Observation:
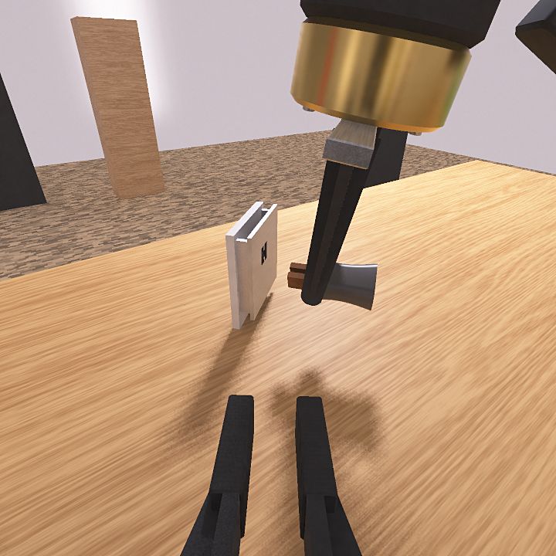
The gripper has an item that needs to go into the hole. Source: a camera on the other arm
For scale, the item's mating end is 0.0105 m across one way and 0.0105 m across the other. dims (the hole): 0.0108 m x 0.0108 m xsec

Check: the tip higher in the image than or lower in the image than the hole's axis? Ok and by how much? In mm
10.8 mm lower
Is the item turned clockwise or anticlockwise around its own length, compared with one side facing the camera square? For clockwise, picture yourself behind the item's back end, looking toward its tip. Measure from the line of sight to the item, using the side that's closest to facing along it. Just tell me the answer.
clockwise
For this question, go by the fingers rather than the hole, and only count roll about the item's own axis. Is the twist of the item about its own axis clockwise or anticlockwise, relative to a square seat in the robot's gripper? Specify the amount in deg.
22 degrees anticlockwise
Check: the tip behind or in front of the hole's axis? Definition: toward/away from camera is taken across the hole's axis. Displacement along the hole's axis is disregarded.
in front
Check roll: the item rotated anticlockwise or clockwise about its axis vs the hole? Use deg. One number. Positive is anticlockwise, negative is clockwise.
22
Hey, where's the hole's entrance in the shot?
[264, 253]
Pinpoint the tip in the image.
[289, 274]
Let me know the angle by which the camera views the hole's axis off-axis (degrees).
75
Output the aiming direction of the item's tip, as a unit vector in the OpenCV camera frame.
[-0.97, -0.14, 0.21]
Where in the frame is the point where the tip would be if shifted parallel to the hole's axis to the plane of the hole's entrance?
[254, 269]
